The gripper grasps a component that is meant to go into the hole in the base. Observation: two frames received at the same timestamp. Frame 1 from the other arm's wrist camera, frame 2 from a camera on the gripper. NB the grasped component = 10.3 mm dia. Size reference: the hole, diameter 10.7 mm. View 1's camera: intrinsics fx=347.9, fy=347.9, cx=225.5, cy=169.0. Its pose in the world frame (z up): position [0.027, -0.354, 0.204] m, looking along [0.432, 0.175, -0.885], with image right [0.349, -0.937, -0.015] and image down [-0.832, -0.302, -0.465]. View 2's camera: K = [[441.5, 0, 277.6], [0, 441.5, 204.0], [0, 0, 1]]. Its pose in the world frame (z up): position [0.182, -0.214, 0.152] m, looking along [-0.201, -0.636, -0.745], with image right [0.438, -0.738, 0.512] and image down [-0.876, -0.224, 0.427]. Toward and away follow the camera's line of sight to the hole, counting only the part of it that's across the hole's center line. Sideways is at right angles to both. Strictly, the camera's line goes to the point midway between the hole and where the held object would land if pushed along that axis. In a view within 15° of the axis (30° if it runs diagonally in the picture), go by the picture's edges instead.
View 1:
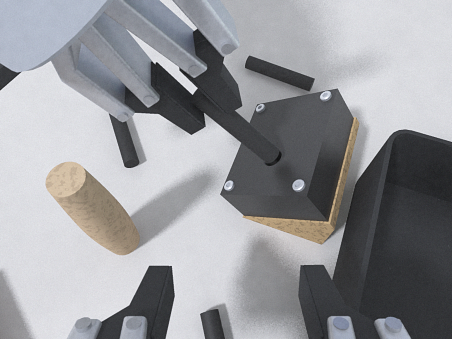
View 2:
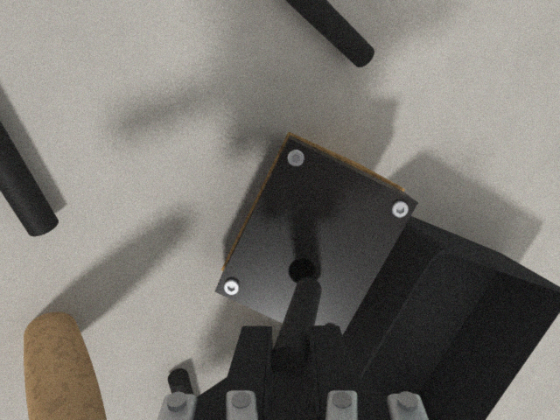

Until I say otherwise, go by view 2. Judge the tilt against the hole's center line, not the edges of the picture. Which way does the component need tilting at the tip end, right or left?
Left
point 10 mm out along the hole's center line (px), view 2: [302, 280]
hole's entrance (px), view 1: [272, 157]
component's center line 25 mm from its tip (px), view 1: [240, 129]
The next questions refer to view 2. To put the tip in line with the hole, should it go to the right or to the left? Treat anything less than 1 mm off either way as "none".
left
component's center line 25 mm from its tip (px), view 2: [300, 317]
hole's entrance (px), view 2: [302, 271]
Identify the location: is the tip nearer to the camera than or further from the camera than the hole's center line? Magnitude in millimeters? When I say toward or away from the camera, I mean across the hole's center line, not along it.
5.3 mm further
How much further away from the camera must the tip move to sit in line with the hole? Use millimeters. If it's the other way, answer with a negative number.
-5.3
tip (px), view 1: [271, 155]
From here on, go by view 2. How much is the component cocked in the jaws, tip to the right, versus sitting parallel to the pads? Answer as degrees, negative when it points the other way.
9
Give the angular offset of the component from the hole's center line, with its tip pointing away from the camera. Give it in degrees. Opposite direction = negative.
1
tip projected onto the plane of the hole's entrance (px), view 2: [308, 282]
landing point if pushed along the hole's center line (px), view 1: [277, 162]
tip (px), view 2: [308, 289]
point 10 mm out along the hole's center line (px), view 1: [263, 147]
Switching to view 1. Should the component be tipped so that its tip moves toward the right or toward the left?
Its tip should move toward the left.
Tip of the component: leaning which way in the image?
Right
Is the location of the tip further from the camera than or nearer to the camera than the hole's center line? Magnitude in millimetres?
5.6 mm nearer
